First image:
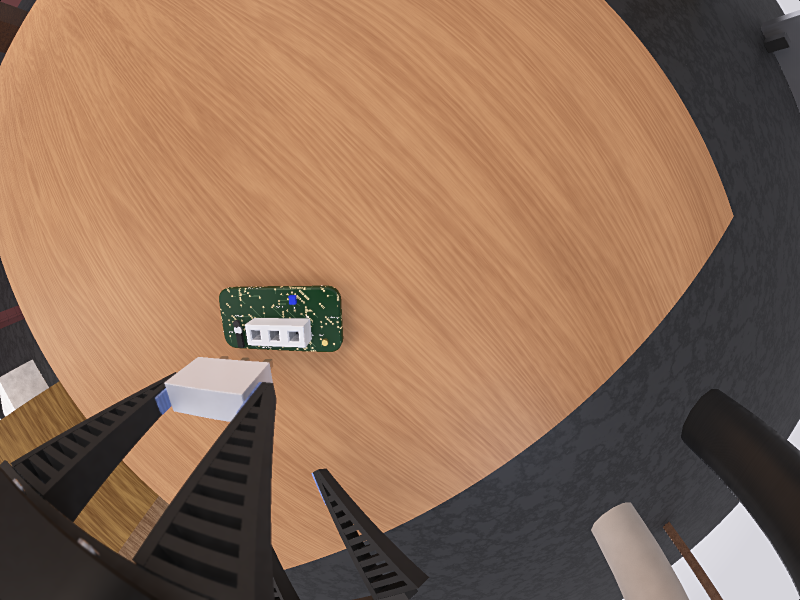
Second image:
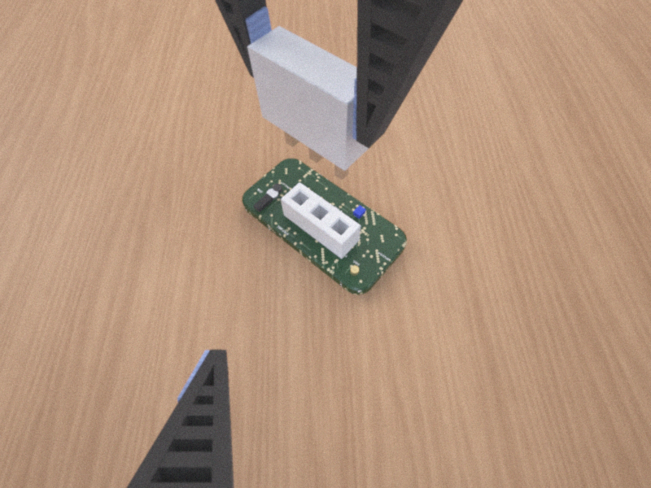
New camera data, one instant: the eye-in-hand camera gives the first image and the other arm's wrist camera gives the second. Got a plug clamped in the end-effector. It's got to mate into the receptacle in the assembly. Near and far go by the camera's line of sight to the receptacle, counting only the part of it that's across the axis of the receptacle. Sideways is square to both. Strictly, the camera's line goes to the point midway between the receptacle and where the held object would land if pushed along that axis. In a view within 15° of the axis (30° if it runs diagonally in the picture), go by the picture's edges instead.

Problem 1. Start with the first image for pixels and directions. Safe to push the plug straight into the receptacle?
Yes. It's lined up and straight, so push it straight in.
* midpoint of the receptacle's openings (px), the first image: (274, 336)
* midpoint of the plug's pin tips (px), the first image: (246, 361)
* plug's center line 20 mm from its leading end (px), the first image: (226, 380)
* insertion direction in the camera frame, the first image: [0.00, -0.24, 0.97]
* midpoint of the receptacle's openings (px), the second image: (319, 211)
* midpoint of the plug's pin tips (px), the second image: (316, 157)
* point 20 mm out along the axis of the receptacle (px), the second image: (318, 184)
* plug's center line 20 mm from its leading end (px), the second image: (313, 115)
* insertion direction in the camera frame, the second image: [0.01, 0.48, 0.88]
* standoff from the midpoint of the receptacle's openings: 35 mm
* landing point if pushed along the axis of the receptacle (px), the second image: (319, 210)
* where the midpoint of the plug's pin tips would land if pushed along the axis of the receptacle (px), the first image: (273, 335)
